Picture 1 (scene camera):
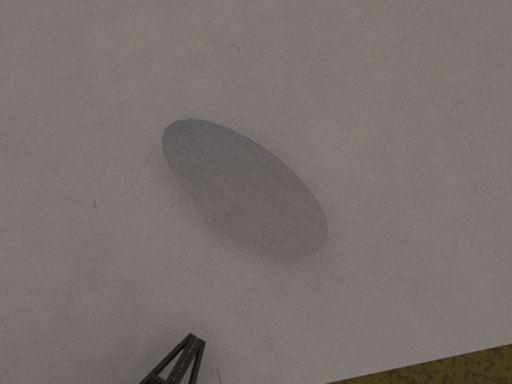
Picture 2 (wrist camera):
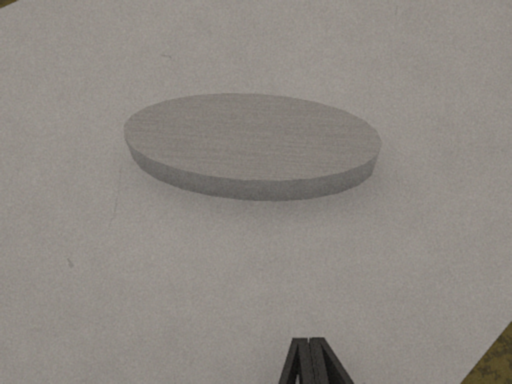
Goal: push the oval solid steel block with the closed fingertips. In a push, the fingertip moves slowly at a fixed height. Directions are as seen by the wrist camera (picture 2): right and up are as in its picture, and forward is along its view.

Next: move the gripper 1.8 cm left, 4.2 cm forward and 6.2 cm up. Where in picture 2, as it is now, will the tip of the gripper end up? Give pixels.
[247, 146]

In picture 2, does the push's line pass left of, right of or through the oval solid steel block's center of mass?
Through it

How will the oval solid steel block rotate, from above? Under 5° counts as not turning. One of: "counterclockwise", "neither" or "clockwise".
neither
